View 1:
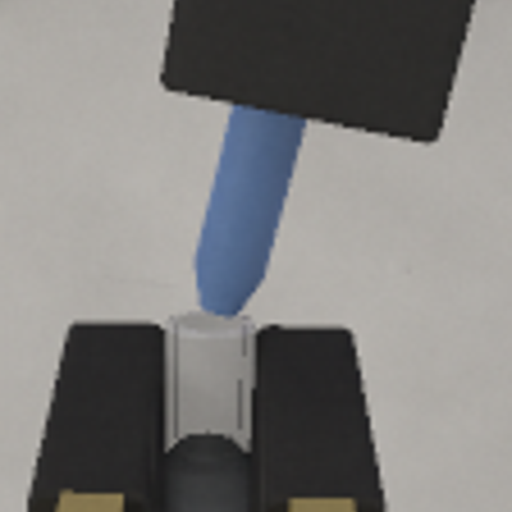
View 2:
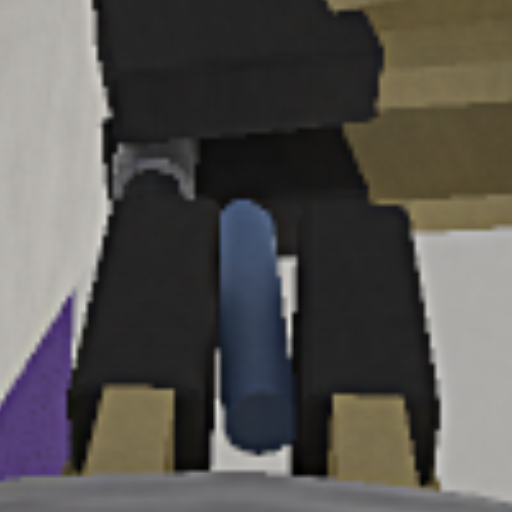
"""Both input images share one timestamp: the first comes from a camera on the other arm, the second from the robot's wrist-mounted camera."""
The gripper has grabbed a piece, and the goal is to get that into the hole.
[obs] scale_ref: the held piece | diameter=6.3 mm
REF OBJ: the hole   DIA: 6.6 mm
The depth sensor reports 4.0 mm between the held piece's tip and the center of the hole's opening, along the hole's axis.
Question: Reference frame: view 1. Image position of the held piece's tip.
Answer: (219, 309)

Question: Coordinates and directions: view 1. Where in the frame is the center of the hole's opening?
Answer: (210, 321)

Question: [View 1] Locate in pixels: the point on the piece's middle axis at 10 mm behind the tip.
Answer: (247, 199)

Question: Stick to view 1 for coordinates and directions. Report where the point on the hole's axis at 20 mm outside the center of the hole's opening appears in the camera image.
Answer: (215, 110)

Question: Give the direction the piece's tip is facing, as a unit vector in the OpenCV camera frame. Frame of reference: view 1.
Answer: [-0.23, 0.89, 0.40]

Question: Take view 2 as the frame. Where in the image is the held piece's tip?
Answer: (242, 213)

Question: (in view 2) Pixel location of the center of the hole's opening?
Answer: (152, 192)

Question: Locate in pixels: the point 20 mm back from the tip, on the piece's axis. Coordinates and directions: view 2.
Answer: (250, 310)

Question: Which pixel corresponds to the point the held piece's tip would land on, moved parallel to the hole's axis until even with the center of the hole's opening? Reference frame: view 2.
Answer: (243, 190)

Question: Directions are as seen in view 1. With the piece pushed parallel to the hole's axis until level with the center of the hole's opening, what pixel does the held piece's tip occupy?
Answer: (217, 352)

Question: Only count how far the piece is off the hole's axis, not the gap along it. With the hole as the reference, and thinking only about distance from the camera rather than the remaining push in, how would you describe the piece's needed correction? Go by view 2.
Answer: Further from the camera

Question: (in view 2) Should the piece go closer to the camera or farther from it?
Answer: Farther

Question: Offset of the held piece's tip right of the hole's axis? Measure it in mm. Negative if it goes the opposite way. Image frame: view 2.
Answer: 9.9

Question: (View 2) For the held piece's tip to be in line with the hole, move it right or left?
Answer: Left

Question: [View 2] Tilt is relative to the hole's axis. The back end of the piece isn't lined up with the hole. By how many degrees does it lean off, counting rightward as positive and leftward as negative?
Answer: +2.6°

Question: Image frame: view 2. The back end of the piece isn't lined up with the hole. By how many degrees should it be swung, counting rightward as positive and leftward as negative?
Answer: -2.6°

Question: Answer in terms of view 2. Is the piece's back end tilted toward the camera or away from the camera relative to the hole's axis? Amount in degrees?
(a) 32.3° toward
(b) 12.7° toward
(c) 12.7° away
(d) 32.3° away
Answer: b

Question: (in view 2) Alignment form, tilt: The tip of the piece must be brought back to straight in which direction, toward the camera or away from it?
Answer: The tip must be brought back 12.7° toward the camera.
